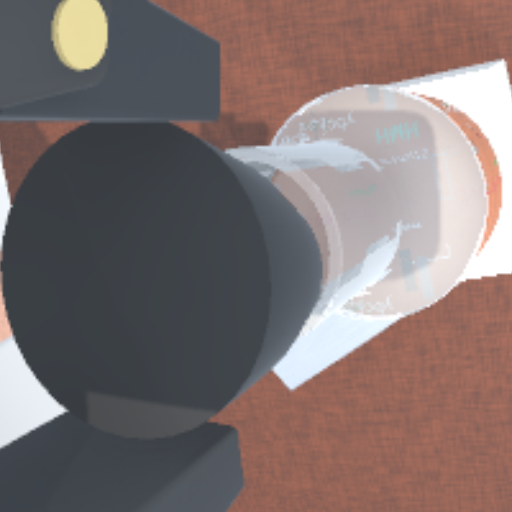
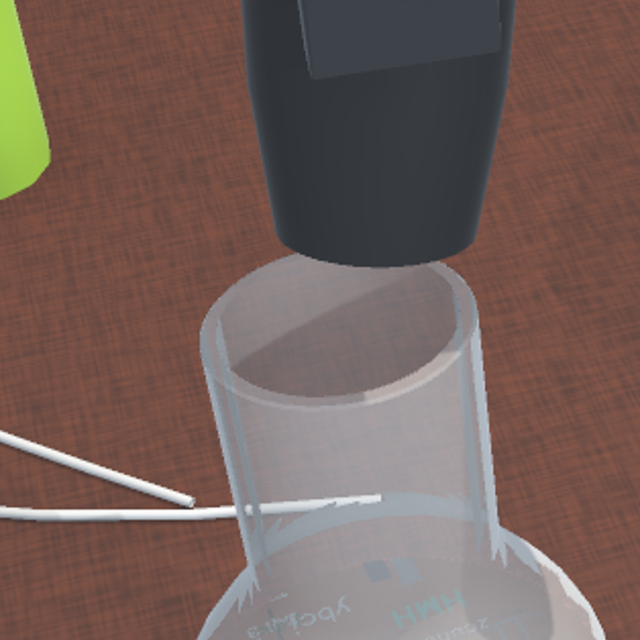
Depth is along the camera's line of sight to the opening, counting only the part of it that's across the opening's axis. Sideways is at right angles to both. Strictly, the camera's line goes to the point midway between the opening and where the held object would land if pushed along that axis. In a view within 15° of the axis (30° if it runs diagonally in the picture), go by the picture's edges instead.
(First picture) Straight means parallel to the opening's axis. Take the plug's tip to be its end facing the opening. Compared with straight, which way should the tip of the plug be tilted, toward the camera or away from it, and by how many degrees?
Toward the camera, 12°

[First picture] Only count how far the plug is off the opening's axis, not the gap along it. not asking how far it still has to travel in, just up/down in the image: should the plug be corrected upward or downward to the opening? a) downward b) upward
b

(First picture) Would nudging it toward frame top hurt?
No

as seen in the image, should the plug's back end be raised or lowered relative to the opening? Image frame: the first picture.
it should be lowered.

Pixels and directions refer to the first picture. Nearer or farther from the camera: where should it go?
farther

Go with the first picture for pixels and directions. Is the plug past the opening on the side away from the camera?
No
